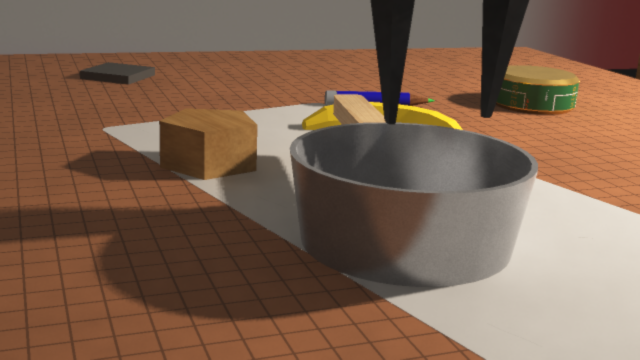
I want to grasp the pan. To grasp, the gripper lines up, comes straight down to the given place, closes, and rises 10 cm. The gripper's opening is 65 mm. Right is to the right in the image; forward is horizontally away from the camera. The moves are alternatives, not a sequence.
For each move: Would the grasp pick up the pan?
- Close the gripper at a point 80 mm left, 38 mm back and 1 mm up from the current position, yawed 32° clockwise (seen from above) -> No.
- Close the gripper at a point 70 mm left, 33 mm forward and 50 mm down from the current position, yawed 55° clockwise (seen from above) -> No.
